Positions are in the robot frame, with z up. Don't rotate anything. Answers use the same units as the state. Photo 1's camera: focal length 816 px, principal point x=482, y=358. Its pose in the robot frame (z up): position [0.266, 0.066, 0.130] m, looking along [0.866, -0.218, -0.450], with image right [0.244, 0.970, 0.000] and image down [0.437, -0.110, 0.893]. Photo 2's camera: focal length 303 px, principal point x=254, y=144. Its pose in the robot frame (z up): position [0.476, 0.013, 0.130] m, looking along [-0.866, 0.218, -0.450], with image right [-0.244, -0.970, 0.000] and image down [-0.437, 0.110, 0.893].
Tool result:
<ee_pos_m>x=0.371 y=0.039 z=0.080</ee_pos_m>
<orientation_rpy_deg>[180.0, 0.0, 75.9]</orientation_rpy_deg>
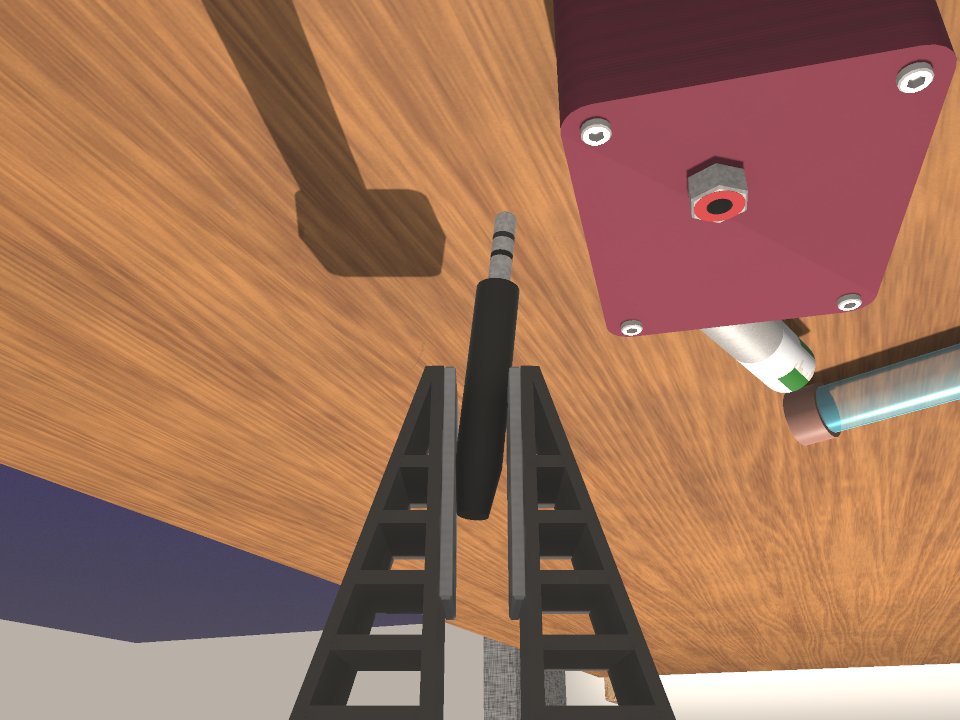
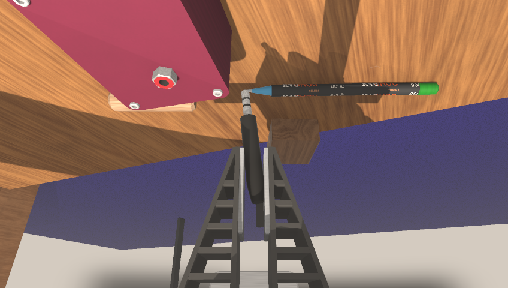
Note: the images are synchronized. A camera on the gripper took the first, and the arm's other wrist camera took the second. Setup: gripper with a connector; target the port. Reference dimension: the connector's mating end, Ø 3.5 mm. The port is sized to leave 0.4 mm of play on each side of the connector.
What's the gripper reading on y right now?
0.039
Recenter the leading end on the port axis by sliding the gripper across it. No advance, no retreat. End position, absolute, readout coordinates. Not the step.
x=0.381 y=0.073 z=0.080
